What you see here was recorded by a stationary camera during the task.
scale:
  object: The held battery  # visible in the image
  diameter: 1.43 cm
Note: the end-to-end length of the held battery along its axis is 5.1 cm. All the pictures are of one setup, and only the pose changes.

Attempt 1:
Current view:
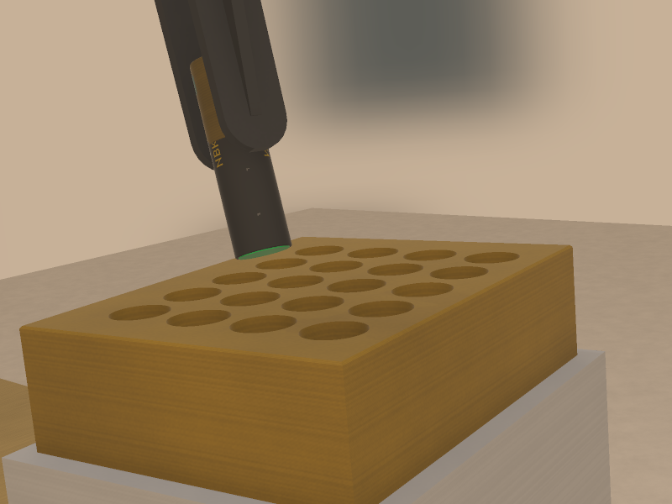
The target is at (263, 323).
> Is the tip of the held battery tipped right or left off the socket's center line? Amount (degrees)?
Right, 8 degrees
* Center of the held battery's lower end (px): (264, 253)
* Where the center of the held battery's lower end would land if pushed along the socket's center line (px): (271, 322)
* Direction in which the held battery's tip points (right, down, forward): [0.24, 0.97, -0.09]

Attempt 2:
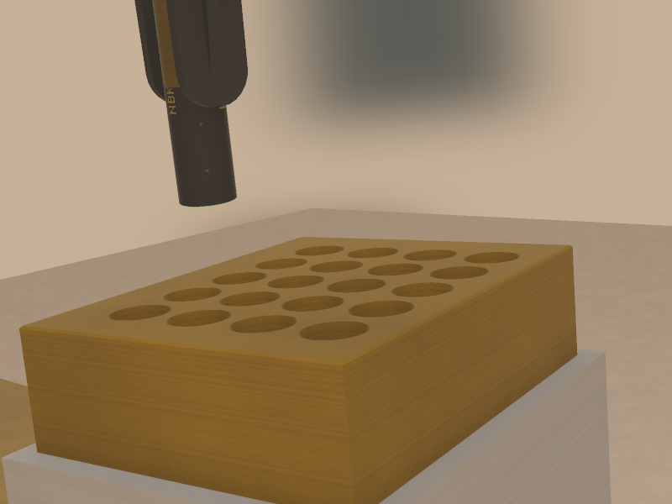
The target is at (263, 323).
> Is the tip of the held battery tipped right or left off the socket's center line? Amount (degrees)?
Right, 1 degree
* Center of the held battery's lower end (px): (208, 201)
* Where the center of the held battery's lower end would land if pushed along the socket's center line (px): (221, 322)
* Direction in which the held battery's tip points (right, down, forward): [0.09, 0.96, 0.25]

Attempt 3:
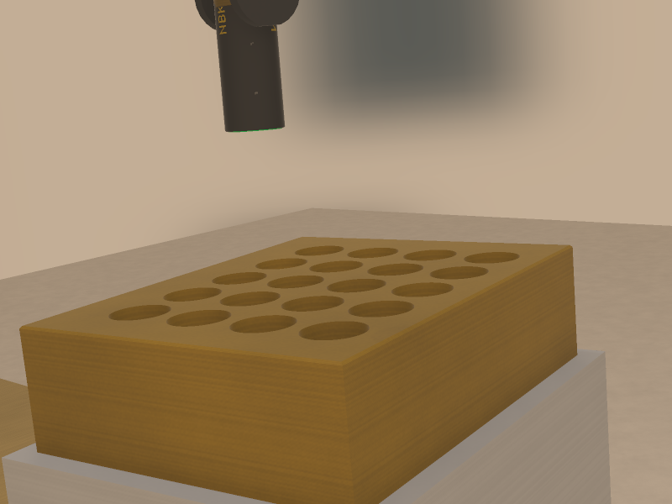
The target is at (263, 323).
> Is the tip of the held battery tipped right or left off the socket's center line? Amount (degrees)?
Left, 1 degree
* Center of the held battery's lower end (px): (255, 130)
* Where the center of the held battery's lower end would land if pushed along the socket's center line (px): (274, 323)
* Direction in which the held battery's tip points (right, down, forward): [0.07, 0.99, 0.15]

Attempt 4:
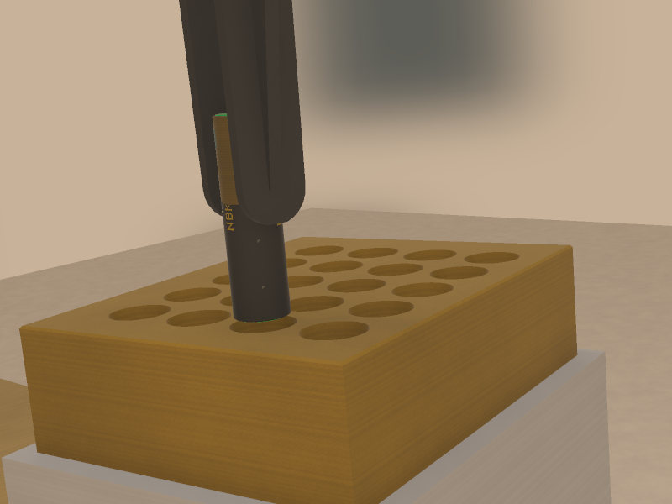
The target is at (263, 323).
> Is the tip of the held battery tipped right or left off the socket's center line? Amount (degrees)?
0 degrees
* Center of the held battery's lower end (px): (262, 315)
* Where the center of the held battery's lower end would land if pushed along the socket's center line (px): (263, 323)
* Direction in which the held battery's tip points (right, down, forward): [0.08, 0.98, 0.18]

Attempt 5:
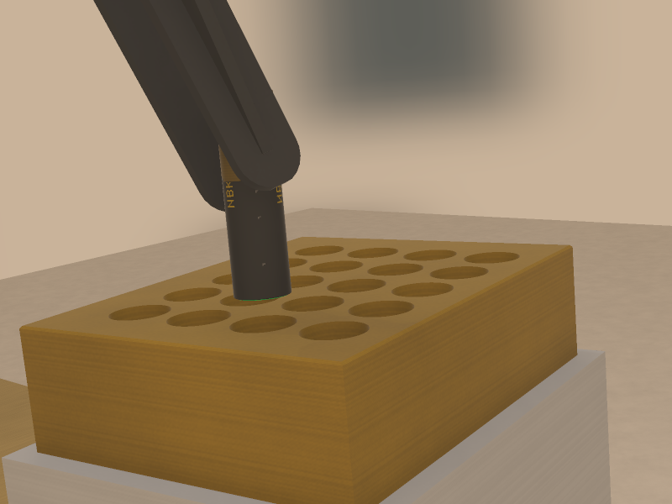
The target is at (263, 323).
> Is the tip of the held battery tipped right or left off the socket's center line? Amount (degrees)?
0 degrees
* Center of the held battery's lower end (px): (262, 295)
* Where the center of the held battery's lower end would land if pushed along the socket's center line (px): (265, 324)
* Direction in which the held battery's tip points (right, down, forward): [0.09, 0.99, 0.12]
